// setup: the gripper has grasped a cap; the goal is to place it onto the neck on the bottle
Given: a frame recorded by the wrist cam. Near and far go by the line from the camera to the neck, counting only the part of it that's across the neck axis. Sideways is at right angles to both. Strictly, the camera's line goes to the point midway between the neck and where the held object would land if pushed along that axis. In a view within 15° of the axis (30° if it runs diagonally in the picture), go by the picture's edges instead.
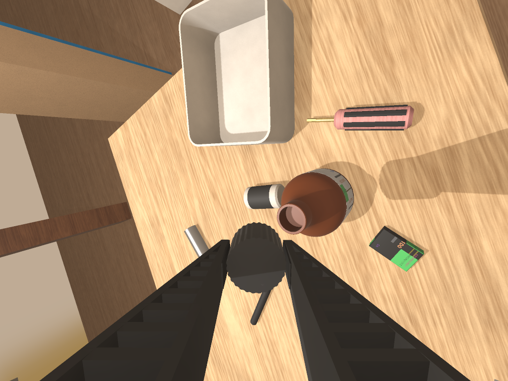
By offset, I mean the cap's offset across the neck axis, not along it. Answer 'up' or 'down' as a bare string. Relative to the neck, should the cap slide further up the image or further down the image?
up
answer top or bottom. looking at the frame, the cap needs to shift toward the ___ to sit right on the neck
top
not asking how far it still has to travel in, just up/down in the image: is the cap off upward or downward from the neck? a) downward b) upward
a
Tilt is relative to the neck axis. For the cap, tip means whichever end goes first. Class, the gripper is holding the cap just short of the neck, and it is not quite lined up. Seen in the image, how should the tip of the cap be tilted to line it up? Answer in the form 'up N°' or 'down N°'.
down 19°
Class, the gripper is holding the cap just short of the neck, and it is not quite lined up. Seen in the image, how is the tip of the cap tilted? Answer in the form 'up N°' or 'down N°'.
up 19°
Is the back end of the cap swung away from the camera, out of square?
No
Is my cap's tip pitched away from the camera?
Yes.
